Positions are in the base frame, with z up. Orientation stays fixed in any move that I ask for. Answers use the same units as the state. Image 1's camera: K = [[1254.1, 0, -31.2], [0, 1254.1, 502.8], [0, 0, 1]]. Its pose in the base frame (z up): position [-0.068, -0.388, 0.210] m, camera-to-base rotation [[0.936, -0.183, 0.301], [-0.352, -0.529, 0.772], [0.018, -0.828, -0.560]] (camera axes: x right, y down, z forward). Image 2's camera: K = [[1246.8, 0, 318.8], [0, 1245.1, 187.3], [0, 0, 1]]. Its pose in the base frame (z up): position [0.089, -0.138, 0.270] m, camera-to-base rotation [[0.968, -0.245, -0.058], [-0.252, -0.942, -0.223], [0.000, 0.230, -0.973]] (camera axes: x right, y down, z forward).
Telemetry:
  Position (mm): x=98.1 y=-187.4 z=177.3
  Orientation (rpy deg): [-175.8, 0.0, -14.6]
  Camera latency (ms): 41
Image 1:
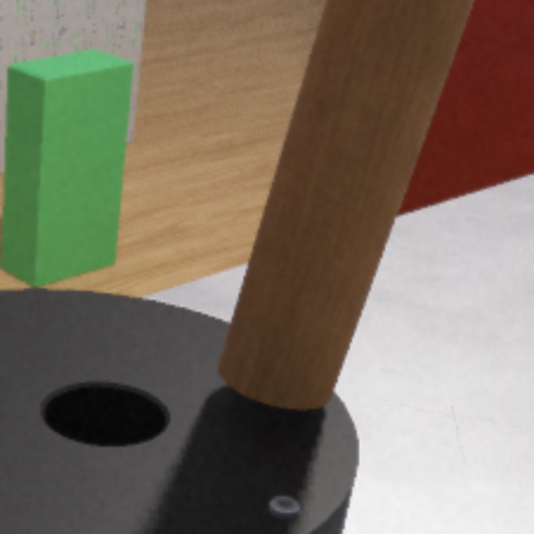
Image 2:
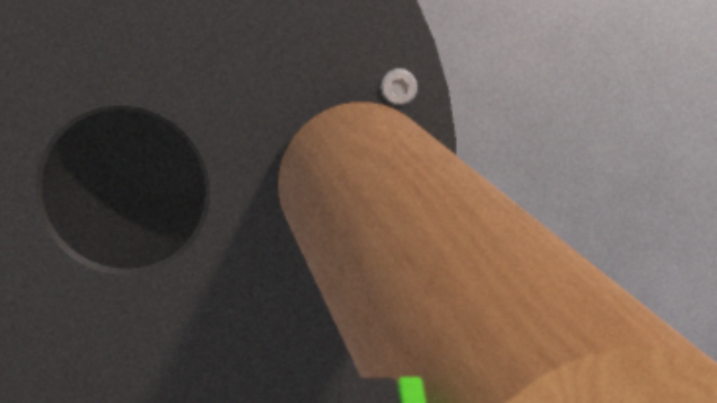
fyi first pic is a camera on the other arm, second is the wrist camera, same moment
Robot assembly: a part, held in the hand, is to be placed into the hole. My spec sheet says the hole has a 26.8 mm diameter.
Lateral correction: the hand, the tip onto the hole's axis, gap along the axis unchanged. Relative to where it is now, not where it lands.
x=-37.7 y=7.0 z=0.0
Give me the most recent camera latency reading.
41 ms
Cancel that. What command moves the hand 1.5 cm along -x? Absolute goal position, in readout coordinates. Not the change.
x=83.1 y=-187.4 z=177.3
